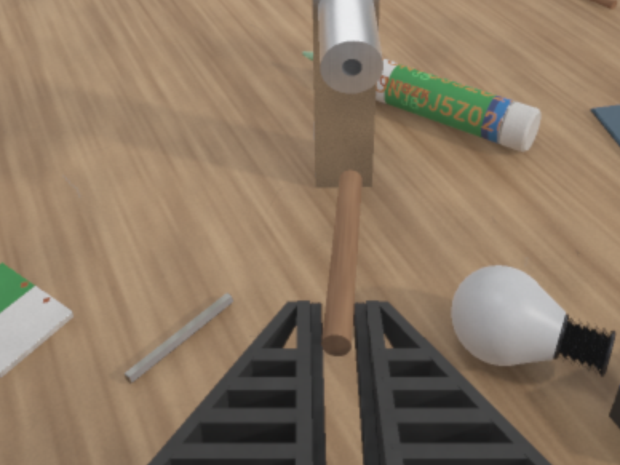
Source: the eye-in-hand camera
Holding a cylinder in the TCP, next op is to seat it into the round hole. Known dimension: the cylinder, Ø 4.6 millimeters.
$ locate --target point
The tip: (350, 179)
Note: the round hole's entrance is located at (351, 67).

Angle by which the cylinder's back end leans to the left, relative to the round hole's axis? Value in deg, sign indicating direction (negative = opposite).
5
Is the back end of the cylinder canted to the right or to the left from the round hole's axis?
Left
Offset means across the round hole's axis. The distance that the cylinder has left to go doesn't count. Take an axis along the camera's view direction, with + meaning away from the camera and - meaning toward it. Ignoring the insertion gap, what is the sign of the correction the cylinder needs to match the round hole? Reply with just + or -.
+
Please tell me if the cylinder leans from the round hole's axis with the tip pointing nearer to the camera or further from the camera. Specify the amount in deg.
Further, 7°
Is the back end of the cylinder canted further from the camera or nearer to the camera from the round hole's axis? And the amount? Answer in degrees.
Nearer, 7°
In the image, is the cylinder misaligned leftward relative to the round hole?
Yes
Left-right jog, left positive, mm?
-2.5 mm
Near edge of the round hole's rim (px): (351, 59)
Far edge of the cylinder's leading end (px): (351, 189)
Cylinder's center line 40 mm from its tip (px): (338, 325)
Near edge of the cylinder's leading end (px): (350, 170)
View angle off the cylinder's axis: 35°
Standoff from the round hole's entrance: 43.2 mm
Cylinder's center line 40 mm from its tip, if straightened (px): (364, 345)
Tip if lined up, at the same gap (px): (363, 183)
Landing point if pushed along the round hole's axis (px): (341, 63)
